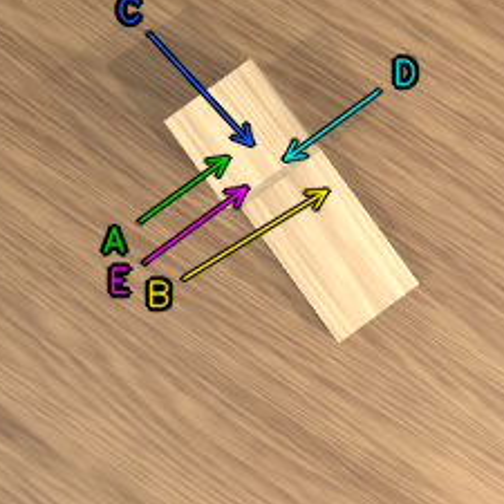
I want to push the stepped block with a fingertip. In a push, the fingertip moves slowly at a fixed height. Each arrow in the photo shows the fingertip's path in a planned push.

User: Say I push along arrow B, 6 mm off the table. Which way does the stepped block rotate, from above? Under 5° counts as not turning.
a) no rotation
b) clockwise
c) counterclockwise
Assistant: c
